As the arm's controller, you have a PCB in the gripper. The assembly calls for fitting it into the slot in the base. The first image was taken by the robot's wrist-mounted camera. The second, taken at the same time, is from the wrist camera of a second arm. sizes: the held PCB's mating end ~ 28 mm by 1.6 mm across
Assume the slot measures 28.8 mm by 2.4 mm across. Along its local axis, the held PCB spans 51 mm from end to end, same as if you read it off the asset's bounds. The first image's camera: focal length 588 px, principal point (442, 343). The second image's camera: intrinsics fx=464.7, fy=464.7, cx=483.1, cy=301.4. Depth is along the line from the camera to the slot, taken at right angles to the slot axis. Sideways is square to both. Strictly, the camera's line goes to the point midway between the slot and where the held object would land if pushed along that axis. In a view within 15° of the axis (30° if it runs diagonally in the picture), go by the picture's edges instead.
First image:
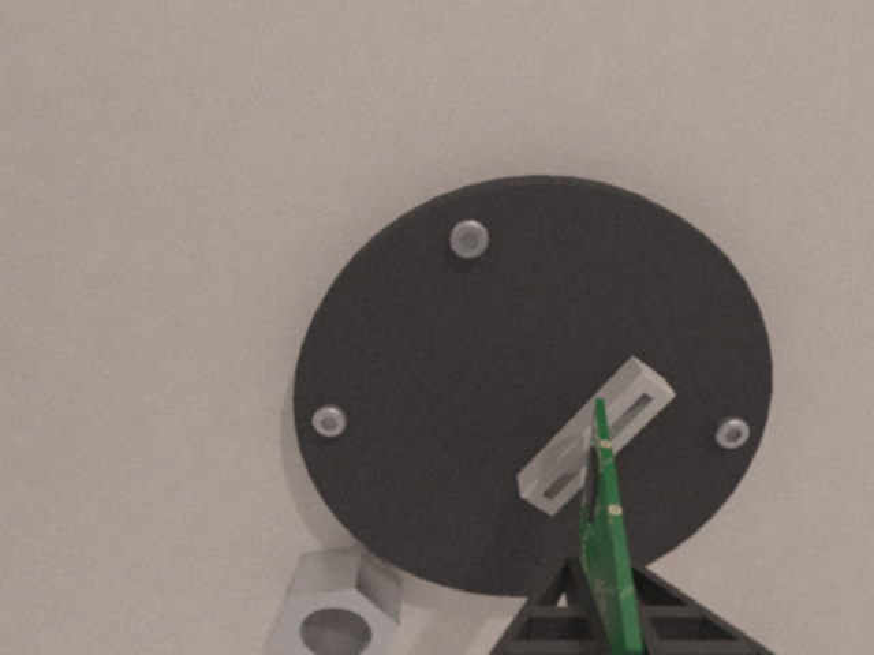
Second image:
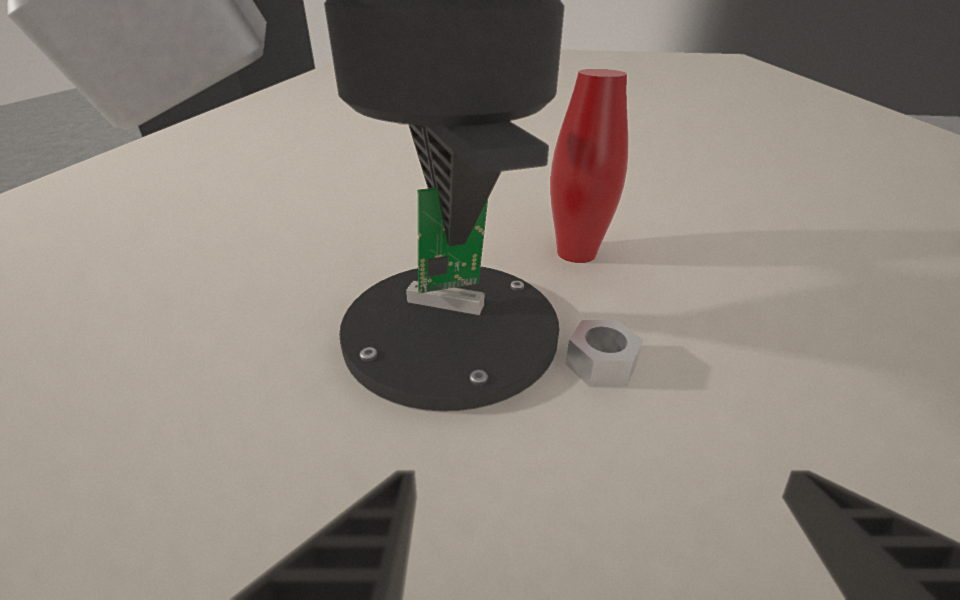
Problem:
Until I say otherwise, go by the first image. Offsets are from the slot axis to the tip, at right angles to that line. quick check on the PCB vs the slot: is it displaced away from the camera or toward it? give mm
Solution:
away from the camera, 0.8 mm

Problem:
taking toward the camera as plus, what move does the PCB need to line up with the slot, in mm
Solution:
+0.8 mm
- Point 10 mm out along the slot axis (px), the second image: (444, 271)

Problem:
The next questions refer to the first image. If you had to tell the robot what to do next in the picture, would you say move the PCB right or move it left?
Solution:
I'd say move it right.

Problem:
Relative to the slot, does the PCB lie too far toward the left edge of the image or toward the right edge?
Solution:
It lies too far toward the left edge.

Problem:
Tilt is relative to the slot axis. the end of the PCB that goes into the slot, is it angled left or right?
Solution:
right

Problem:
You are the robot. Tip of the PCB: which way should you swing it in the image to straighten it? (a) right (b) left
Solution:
b
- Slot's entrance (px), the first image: (595, 448)
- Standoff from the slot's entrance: 2.2 mm

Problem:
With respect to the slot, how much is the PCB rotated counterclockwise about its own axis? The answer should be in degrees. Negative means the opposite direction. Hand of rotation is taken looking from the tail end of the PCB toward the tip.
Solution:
+36

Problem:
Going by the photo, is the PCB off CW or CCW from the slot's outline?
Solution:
It's off 36° CCW.
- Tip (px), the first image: (591, 461)
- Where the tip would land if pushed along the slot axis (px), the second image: (449, 291)
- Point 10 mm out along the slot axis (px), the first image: (609, 481)
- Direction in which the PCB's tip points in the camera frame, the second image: [-0.09, 0.72, 0.68]
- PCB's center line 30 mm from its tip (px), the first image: (603, 588)
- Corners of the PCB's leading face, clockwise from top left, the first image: (594, 397), (603, 398), (587, 520), (579, 519)
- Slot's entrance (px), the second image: (445, 290)
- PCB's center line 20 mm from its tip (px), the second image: (450, 252)
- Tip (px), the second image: (448, 287)
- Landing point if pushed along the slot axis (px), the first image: (588, 455)
